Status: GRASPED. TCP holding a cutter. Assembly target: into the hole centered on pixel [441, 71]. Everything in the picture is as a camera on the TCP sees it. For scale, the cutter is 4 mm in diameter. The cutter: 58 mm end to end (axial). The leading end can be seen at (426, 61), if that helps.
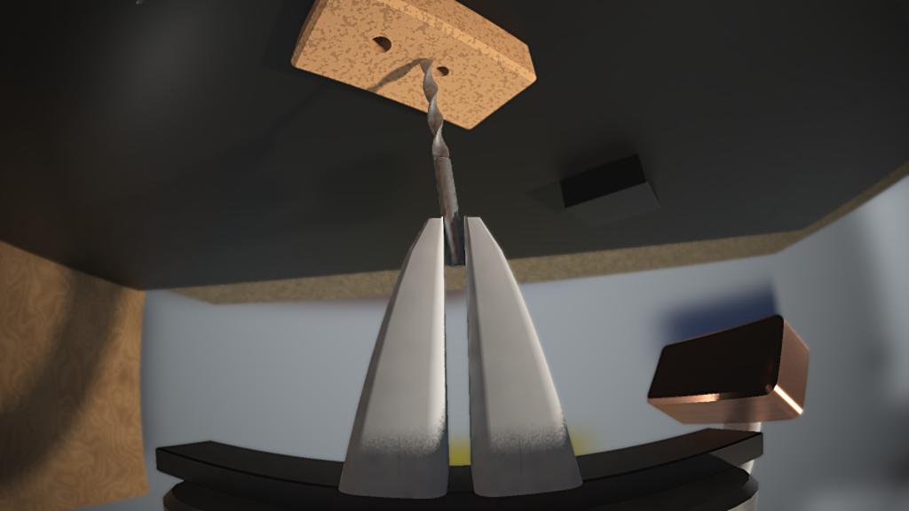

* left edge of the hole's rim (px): (434, 71)
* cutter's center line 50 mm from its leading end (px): (453, 233)
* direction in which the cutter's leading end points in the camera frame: [-0.15, -0.97, 0.18]
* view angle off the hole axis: 44°
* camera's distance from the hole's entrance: 11.1 cm
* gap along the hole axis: 2 mm
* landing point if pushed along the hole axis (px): (426, 57)

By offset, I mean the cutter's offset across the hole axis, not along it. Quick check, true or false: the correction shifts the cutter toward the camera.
False

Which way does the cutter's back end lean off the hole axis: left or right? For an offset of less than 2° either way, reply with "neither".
right

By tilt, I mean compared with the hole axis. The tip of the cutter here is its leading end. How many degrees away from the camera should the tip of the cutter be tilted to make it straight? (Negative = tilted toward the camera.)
6°

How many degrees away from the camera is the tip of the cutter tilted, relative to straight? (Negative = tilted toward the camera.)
-6°

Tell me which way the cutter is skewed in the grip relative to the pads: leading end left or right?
left
